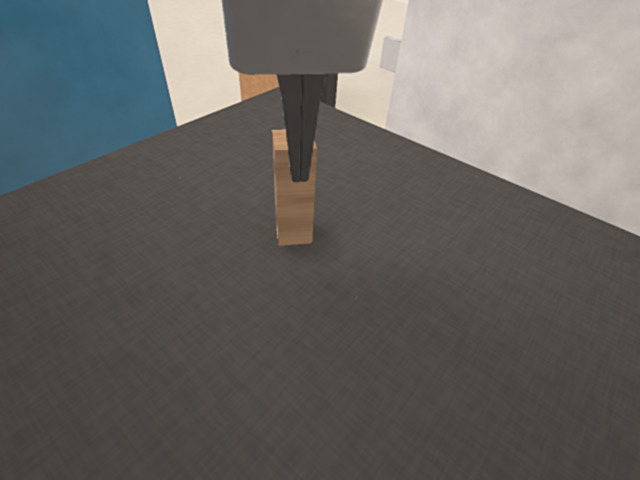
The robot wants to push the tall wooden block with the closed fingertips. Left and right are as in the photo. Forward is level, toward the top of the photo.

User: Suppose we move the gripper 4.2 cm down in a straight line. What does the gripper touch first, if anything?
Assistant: Nothing
